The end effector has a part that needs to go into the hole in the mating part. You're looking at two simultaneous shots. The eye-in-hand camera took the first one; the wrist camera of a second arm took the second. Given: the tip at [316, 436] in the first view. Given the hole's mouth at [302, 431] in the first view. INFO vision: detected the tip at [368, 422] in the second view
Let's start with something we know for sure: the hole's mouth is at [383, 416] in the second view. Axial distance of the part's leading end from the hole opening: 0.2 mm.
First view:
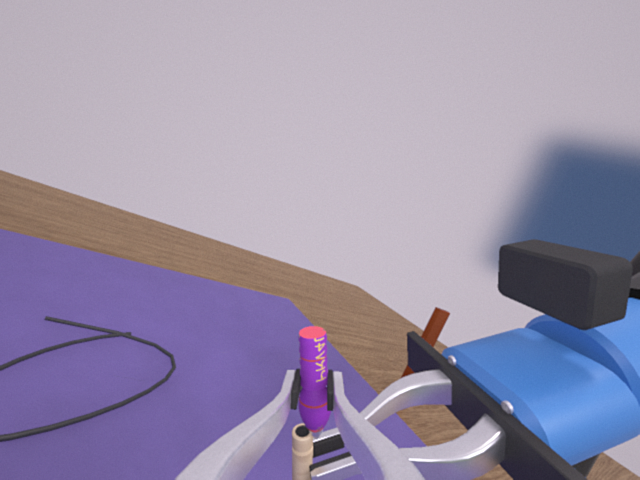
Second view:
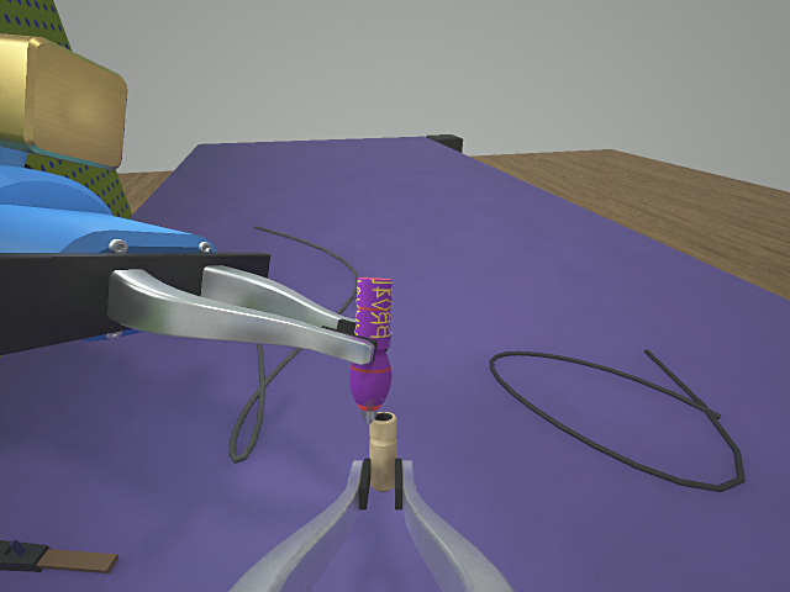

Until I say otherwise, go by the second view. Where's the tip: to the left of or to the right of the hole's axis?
left

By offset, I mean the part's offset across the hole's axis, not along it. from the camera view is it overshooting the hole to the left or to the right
to the left

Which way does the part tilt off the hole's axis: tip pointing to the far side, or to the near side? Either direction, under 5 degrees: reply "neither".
neither

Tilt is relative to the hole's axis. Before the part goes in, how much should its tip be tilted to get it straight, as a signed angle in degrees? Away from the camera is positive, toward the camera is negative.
+1.9°

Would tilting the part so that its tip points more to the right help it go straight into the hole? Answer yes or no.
yes

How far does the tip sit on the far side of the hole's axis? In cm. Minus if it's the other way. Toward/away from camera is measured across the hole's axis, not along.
-0.43

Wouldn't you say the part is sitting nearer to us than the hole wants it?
Yes
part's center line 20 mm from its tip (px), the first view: [314, 390]
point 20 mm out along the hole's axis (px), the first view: [302, 387]
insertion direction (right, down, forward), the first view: [-0.02, 0.98, 0.20]
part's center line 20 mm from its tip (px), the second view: [371, 358]
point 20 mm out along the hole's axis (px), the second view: [382, 355]
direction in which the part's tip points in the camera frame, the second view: [-0.05, 1.00, 0.08]
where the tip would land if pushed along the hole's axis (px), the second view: [368, 423]
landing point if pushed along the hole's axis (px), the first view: [316, 437]
